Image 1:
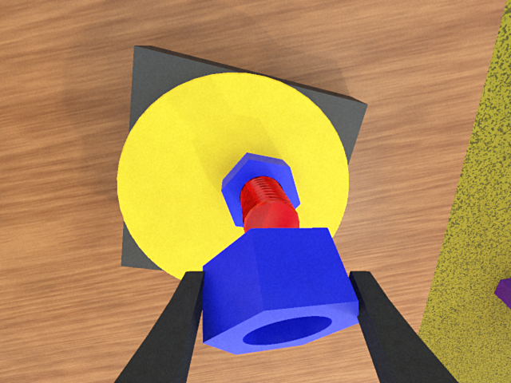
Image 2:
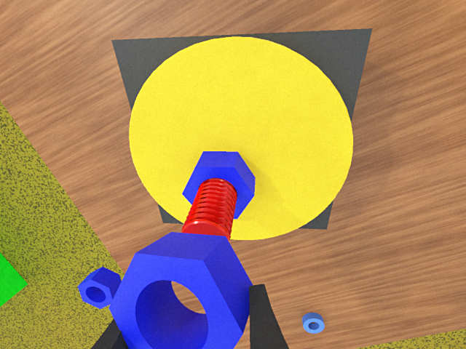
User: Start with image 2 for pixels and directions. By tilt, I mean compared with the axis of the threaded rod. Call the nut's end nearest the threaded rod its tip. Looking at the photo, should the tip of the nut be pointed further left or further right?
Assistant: It should be pointed further left.
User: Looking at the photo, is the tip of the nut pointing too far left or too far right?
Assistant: It's pointing too far right.
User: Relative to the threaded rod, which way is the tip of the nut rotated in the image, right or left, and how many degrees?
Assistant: Right, 16 degrees
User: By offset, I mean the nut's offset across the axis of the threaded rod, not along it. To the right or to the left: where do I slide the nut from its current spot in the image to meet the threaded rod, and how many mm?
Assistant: To the left, 2.5 mm
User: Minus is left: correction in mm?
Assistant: -2.5 mm
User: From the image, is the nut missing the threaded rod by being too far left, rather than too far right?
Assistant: No
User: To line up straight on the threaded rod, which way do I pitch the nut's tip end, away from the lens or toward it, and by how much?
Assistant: Toward the lens, 24°
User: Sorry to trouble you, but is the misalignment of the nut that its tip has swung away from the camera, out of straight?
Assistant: Yes
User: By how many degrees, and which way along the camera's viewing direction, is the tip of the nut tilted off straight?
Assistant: 24° away from the camera
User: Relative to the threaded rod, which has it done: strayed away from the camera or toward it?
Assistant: toward
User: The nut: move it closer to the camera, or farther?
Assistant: Farther
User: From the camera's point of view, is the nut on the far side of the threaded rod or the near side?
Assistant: The near side
